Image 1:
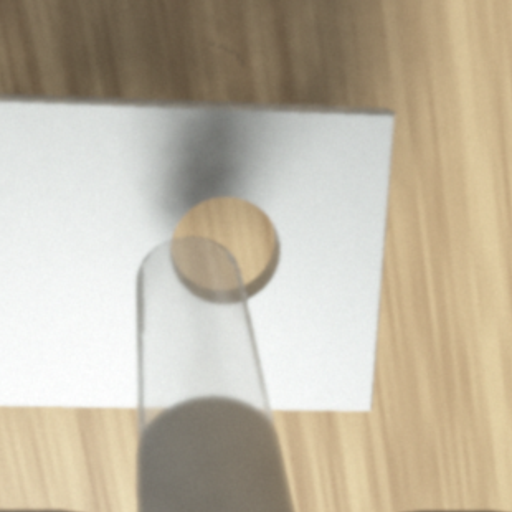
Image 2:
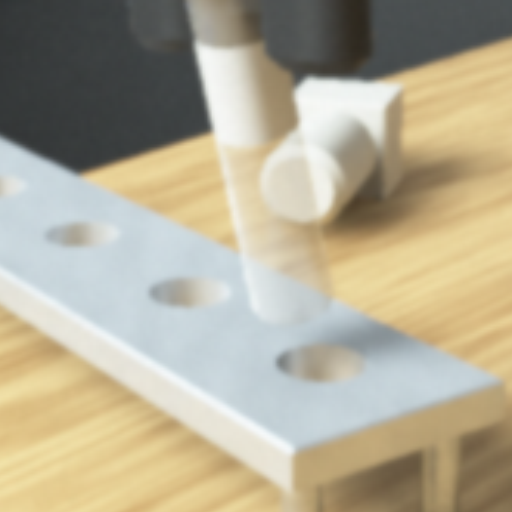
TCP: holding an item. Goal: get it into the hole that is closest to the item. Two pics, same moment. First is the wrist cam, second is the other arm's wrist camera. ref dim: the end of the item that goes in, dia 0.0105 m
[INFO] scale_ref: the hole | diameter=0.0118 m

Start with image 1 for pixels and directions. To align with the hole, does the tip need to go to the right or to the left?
right
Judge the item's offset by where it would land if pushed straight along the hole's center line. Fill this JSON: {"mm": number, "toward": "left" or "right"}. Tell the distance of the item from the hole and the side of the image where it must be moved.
{"mm": 4.2, "toward": "right"}
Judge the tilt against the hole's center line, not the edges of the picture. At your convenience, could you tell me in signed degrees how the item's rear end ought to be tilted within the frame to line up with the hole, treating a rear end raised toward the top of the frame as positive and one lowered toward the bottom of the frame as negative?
+13.6°
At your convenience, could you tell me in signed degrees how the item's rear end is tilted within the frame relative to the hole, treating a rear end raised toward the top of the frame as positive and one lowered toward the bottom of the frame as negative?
-13.6°
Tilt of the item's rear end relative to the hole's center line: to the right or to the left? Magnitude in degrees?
right, 1.4°
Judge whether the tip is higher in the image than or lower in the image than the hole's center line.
lower
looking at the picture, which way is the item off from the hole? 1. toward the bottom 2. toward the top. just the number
1
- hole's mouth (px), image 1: [225, 251]
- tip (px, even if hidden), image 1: [188, 279]
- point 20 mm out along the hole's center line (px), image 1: [241, 308]
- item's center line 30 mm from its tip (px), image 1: [212, 490]
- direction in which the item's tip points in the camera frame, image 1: [-0.08, -0.43, 0.90]
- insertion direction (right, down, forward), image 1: [-0.06, -0.21, 0.98]
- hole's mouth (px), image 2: [321, 362]
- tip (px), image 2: [294, 304]
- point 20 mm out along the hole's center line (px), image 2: [321, 216]
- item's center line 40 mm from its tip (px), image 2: [237, 25]
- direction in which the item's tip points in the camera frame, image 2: [0.22, 0.90, 0.39]
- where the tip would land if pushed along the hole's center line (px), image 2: [294, 354]
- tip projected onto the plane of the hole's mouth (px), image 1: [186, 261]
